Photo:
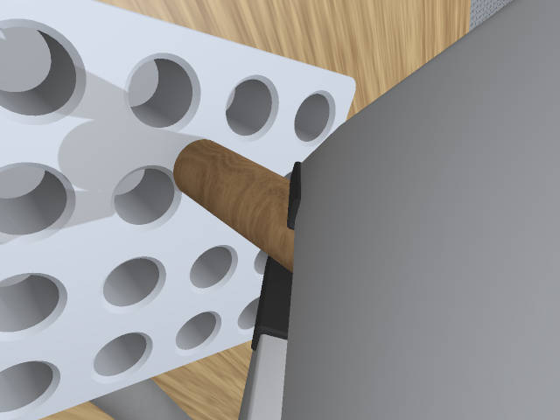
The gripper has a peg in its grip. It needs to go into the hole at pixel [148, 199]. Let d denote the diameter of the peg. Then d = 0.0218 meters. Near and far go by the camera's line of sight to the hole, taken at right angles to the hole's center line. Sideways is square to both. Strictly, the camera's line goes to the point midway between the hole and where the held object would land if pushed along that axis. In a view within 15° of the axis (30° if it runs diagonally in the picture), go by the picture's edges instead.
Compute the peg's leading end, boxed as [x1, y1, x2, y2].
[173, 139, 225, 196]

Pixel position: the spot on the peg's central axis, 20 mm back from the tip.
x=232, y=187

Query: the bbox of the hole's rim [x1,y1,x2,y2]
[116, 170, 176, 227]

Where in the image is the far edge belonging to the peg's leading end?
x=217, y=184

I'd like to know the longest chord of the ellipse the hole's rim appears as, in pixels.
64

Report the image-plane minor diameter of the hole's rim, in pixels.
52

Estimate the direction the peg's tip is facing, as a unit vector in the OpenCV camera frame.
[-0.66, -0.39, 0.64]

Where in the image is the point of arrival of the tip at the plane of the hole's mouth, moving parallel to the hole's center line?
x=196, y=165

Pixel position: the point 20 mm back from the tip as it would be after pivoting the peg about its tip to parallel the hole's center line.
x=231, y=190

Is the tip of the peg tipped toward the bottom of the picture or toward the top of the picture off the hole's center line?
Down

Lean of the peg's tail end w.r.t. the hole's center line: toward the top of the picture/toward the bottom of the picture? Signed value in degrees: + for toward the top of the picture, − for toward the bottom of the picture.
3

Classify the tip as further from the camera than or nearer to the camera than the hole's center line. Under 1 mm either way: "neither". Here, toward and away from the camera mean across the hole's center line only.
Further

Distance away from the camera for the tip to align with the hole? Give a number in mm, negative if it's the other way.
-5
